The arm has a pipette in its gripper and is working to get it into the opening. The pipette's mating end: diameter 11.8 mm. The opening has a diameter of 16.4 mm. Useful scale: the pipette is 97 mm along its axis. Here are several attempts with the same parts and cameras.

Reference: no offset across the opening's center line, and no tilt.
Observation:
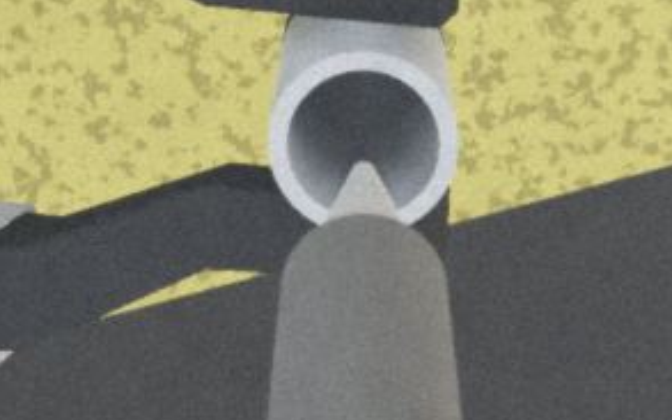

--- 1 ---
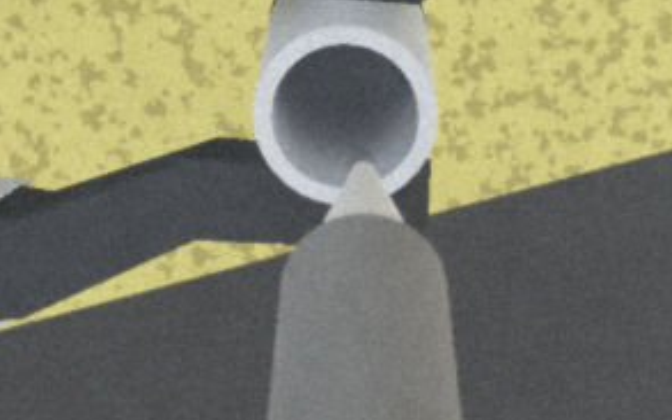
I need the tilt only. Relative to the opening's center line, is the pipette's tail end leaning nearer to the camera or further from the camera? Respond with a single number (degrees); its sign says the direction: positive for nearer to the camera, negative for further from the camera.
0.0
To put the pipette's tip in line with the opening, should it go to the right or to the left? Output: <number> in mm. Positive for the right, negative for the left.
-2.0
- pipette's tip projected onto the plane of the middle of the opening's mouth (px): (363, 122)
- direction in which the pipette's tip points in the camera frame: [-0.04, -0.46, 0.89]
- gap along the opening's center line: 17.2 mm

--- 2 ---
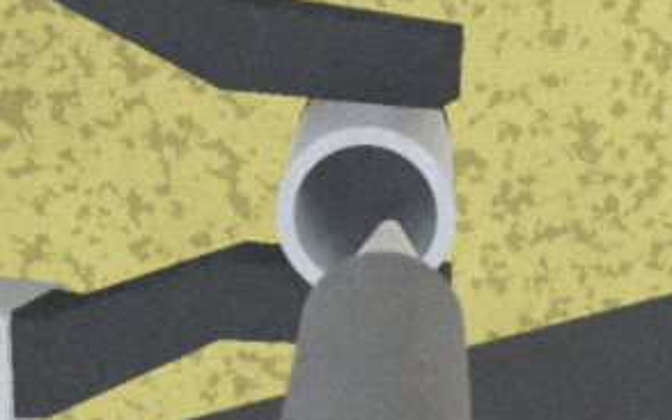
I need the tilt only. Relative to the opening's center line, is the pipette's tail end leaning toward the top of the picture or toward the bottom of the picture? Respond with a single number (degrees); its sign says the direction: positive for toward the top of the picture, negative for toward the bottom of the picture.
0.0
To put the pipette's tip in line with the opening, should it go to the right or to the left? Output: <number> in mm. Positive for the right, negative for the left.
-3.1
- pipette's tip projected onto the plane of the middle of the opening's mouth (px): (392, 190)
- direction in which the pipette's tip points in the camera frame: [-0.01, -0.38, 0.92]
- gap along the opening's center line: 17.2 mm
